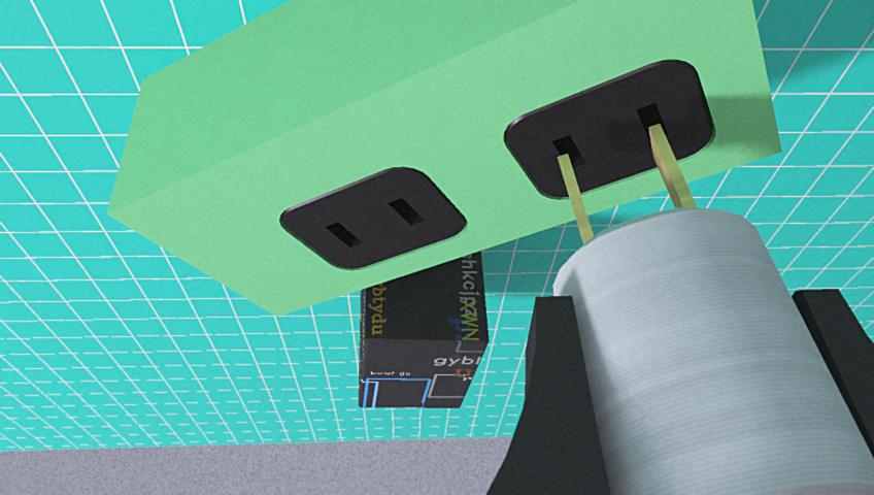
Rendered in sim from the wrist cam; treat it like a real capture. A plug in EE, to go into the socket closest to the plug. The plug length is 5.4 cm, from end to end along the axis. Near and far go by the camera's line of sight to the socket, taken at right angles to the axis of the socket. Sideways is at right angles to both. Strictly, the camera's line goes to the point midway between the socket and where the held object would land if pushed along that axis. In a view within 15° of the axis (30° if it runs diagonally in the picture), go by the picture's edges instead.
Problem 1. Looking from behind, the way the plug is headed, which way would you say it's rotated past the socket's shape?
Clockwise.

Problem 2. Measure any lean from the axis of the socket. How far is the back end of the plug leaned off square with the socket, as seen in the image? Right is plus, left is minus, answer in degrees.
5°

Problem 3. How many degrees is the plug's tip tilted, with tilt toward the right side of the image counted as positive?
-5°

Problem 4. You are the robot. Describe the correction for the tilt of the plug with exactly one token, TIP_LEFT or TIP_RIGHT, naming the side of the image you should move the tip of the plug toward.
TIP_RIGHT

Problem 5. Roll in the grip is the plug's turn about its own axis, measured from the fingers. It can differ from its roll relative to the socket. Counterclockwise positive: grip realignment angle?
-20°

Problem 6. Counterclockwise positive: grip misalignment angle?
+20°

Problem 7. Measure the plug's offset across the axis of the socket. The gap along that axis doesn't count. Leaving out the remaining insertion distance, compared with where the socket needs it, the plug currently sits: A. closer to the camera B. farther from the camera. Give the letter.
A

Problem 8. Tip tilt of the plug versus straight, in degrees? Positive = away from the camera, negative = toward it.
+4°
